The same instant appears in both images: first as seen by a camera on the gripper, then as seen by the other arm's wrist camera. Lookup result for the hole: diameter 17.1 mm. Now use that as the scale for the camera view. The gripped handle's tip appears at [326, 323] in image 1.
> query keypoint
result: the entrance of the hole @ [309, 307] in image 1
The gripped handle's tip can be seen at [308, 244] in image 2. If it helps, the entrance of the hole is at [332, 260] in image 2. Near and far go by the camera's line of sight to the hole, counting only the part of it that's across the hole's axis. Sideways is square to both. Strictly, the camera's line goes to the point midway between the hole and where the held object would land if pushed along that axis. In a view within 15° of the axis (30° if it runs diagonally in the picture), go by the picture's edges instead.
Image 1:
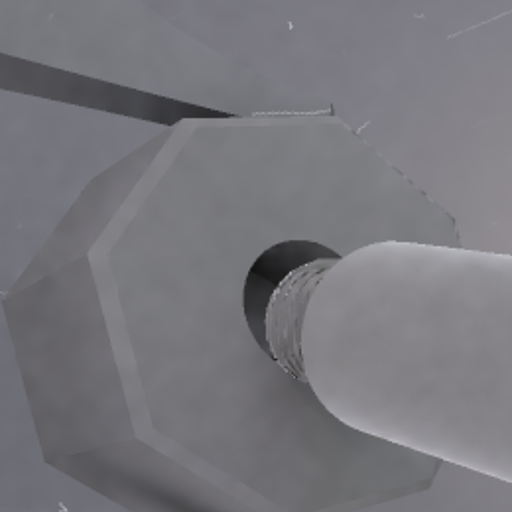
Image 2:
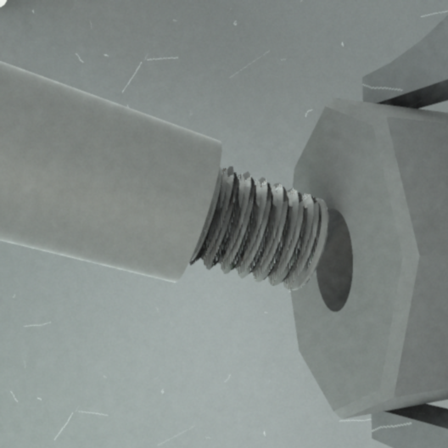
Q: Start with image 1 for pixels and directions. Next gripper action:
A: Tilt the gripped handle's rear end 13° up in the image and 11° away from the camera, pivoting on its tip. Shift the gripped handle 0.0025 m up in the image and 0.0010 m away from the camera. Then guide it straight in.
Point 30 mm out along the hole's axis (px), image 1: [449, 256]
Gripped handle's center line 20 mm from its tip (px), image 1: [403, 341]
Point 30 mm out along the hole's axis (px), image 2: [128, 266]
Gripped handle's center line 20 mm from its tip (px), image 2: [181, 206]
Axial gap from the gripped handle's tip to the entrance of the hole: 0.0039 m
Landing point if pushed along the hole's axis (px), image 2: [331, 244]
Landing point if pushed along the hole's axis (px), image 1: [309, 328]
